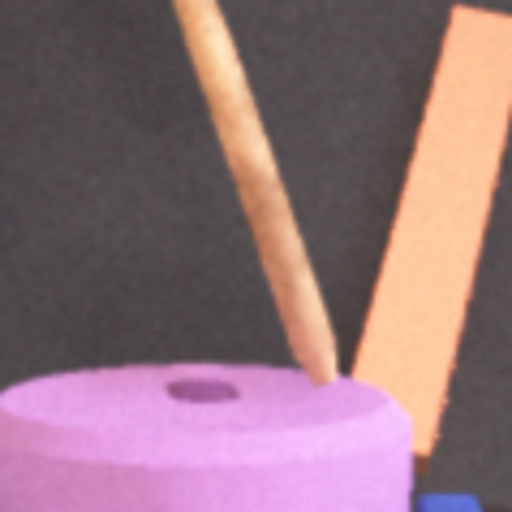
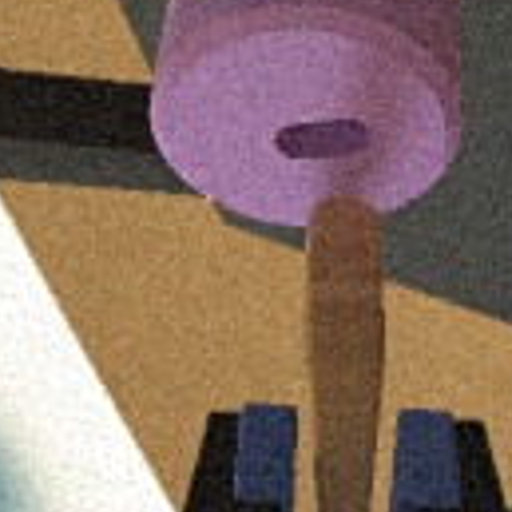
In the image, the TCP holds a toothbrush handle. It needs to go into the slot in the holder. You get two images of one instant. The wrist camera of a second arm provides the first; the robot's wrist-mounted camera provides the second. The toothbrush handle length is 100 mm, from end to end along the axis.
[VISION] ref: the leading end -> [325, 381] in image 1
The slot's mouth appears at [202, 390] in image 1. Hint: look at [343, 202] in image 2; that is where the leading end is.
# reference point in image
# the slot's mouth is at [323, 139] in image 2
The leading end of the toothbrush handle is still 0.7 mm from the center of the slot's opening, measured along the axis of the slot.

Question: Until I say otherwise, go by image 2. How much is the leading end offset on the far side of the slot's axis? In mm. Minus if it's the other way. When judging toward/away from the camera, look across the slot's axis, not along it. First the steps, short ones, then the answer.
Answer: Image 2: leading end at [343, 202], slot at [323, 139]
Image 1: leading end at [325, 381], slot at [202, 390]
Let g be the gap along the axis, d the offset away from image 2's camera, and s the offset to the right in image 2
s ≈ 3.4 mm
In image 2 it looks 9.3 mm out along the axis: 0.72 g + 0.69 d - 0.01 s = 9.3
In image 1 it looks 13.1 mm across the axis (right is positive): 0.99 d + 0.13 s = 13.1
Solving: g = 0.7 mm, d = 12.8 mm
So: +12.8

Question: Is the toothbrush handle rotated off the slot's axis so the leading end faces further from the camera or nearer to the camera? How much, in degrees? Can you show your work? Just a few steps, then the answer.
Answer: If it were straight, the toothbrush handle would be seen about 49° from end-on
It's seen about 30° from end-on
Its back end leans 49 - 30 = 19° nearer to the camera, so its leading end points further from the camera
So: 19° further

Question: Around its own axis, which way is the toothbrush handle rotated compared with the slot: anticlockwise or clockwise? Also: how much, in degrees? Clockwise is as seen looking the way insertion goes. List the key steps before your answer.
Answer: Across its leading end, its midline runs from [322, 202] to [364, 203]
Matched to the slot, that would run from [323, 206] to [364, 199]
So it's rolled about 13° clockwise
So: 13° clockwise

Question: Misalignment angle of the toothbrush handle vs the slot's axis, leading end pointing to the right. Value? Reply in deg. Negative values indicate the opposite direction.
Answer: -1
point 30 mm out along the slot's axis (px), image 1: [201, 99]
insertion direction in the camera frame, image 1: [0.01, 0.98, 0.18]
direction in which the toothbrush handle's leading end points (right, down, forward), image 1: [0.33, 0.94, 0.10]
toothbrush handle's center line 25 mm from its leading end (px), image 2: [343, 295]
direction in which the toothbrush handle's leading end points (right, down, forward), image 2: [0.01, -0.56, 0.83]
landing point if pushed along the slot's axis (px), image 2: [344, 199]
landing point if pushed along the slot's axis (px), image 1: [325, 387]

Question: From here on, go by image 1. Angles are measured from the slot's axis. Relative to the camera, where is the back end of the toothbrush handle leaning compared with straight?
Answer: Away from the camera
